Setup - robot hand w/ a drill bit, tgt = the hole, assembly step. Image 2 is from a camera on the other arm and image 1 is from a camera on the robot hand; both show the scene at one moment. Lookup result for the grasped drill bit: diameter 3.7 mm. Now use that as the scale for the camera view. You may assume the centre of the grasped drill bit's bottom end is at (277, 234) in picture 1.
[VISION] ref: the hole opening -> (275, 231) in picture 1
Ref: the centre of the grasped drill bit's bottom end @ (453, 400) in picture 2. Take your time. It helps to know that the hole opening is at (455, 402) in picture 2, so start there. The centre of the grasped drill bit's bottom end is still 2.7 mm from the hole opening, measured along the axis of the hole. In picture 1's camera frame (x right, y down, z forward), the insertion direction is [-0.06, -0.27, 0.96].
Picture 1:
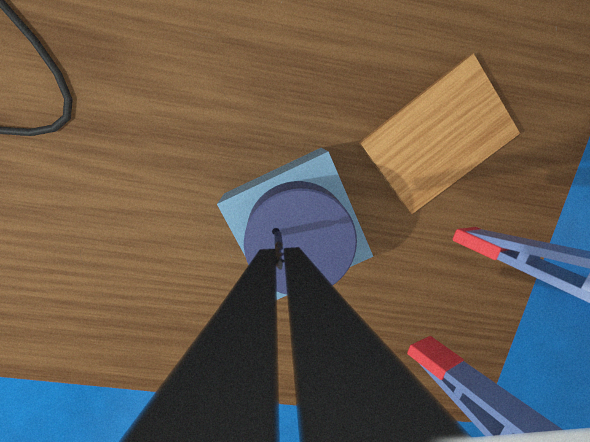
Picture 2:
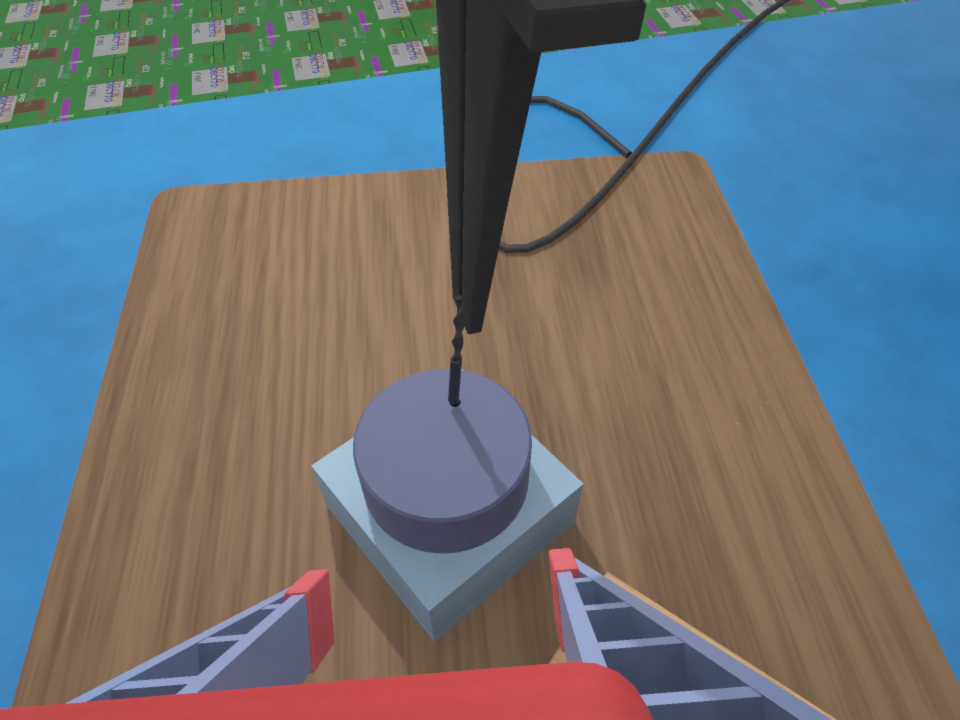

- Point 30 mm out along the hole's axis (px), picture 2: (451, 346)
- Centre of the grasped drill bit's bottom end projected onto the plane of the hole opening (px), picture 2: (453, 404)
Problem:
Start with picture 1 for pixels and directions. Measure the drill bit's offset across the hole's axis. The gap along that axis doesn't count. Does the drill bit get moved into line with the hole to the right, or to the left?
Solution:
left
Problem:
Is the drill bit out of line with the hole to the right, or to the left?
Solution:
right
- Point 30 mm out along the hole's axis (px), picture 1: (276, 252)
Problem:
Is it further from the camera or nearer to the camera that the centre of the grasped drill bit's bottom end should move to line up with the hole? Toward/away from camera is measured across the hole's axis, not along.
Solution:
Nearer
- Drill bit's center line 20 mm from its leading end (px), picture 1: (278, 244)
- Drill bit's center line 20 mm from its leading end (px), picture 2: (456, 363)
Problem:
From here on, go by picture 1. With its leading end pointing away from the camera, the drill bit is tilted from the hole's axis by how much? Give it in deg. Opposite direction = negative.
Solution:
5
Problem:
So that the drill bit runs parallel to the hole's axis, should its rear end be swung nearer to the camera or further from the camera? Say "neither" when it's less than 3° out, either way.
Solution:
Further
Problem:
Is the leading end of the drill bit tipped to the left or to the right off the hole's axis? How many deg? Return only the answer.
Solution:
0°
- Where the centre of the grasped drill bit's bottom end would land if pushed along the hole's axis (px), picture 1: (277, 232)
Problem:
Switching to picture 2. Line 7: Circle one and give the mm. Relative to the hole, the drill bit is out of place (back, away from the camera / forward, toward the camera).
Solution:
Forward, toward the camera, 1 mm
